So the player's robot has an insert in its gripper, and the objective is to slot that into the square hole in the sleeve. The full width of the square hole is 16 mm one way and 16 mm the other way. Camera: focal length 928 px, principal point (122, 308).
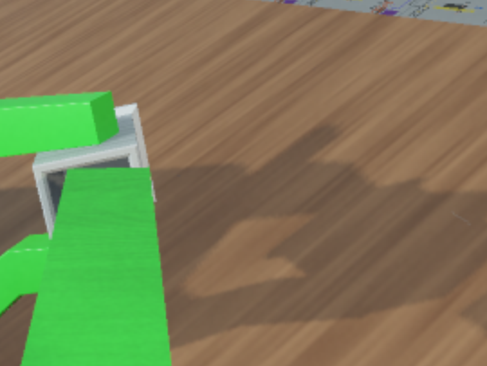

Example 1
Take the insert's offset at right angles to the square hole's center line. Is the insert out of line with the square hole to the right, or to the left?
right
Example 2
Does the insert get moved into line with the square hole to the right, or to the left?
left
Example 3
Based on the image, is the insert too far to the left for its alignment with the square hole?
No
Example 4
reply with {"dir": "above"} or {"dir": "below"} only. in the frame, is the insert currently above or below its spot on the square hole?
{"dir": "above"}
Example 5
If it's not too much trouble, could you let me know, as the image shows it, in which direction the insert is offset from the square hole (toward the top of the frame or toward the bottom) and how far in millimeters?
Toward the top of the frame, 3.8 mm
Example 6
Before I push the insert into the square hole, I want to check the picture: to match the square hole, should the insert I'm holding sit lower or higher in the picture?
lower
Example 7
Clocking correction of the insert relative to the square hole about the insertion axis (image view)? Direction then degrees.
CCW 10 deg
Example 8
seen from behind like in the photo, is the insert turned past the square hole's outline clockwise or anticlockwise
clockwise
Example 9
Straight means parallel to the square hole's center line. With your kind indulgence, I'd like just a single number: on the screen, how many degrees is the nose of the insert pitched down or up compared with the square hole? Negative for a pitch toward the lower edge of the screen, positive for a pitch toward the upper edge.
+2°
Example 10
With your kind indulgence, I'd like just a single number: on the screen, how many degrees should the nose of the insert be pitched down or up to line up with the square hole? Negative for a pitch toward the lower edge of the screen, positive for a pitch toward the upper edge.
-2°
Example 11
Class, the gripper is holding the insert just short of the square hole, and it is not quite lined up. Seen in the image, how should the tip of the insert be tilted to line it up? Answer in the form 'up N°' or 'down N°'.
down 2°
